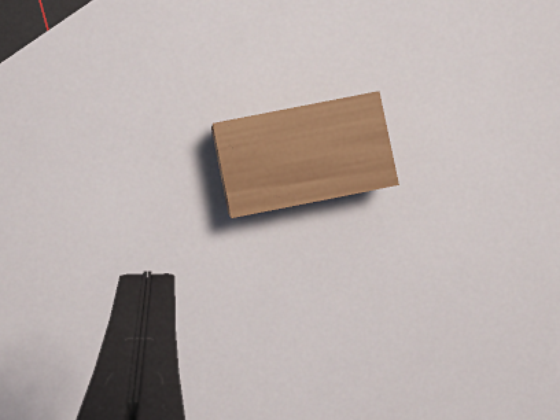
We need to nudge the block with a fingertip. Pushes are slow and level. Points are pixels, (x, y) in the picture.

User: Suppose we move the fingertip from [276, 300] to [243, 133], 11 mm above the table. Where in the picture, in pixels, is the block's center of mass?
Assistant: [300, 154]

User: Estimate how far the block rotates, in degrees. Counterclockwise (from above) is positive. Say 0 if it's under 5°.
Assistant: -43
